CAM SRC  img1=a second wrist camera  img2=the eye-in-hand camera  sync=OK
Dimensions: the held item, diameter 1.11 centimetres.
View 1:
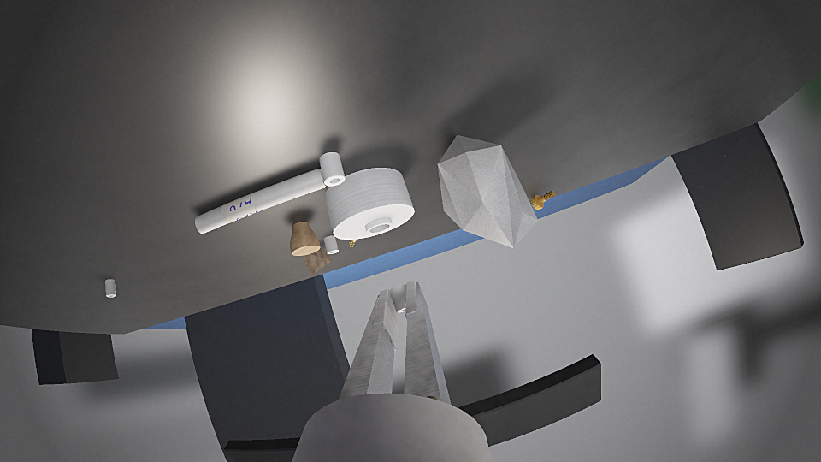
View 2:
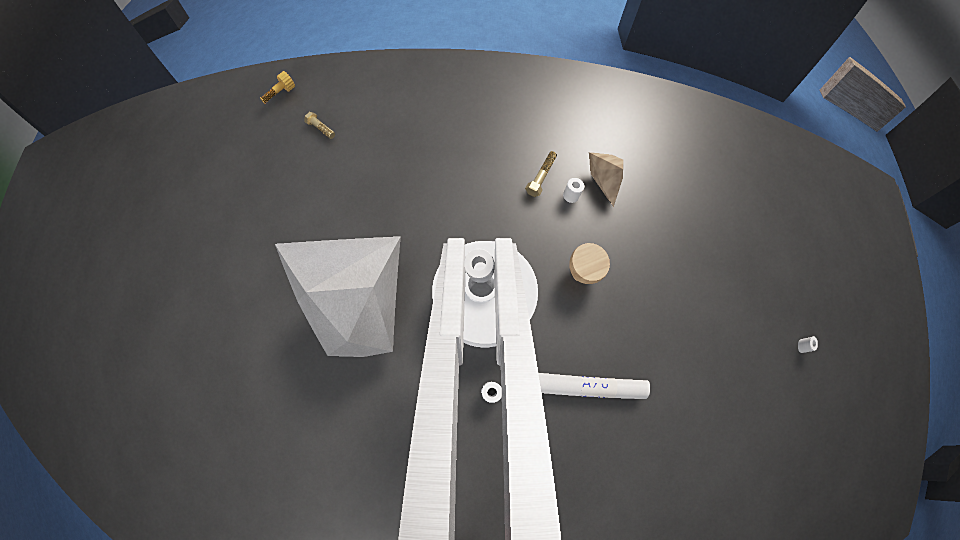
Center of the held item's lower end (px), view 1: (397, 288)
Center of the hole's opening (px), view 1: (379, 228)
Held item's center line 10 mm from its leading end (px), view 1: (402, 303)
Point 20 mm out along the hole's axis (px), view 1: (388, 256)
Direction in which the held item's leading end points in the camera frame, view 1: [-0.32, -0.85, 0.41]
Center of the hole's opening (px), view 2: (481, 284)
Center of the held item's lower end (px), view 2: (480, 268)
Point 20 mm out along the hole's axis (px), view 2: (481, 273)
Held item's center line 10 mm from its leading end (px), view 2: (479, 265)
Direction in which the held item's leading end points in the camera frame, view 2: [0.05, 0.14, 0.99]
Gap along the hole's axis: 41 mm
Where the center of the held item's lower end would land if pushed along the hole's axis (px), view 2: (480, 292)
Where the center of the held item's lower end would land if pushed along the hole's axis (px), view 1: (378, 226)

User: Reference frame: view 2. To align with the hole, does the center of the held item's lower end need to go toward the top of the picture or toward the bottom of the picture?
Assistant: Up

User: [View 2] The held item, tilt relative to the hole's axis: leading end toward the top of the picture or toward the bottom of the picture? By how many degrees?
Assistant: 9 degrees up

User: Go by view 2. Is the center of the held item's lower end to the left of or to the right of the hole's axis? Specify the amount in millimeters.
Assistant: 0 mm
